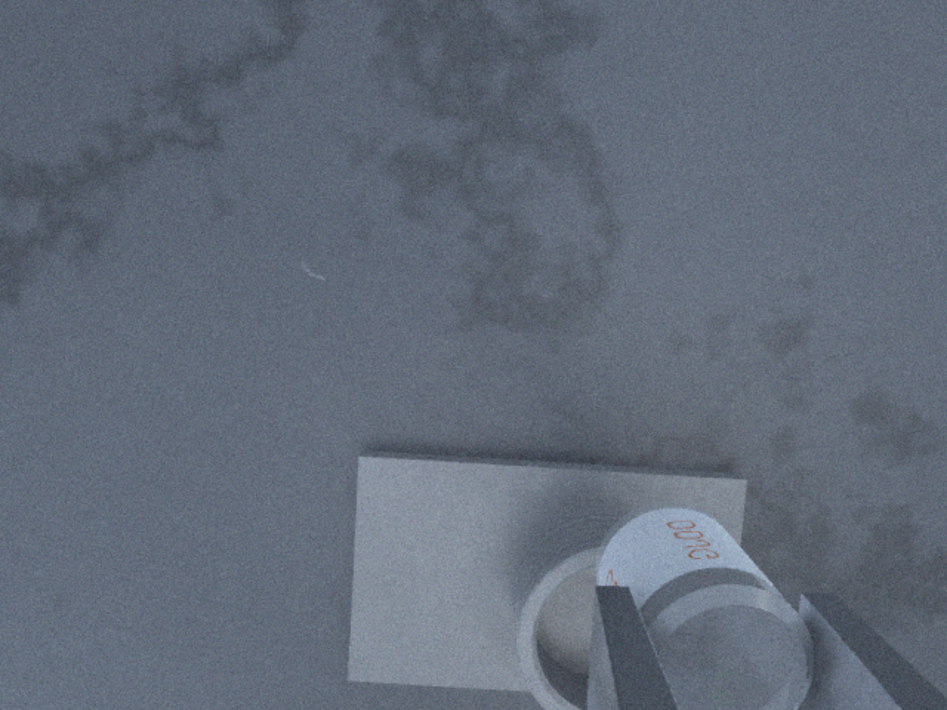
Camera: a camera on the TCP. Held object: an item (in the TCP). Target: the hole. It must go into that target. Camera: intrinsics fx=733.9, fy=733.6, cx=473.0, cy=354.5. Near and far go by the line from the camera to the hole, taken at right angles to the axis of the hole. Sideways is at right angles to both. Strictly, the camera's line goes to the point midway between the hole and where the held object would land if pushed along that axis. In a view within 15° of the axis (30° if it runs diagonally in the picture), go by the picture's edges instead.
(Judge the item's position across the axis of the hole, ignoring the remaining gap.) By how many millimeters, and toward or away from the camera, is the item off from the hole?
19 mm toward the camera.
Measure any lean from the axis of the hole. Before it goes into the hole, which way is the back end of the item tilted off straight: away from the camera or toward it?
The back end is tilted 5° away from the camera.
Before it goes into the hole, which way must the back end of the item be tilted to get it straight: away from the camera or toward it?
The back end must be tilted 5° toward the camera.
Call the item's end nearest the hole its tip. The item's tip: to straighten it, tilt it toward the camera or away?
Away, by 5°.
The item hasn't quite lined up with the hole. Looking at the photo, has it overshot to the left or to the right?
It has overshot to the right.
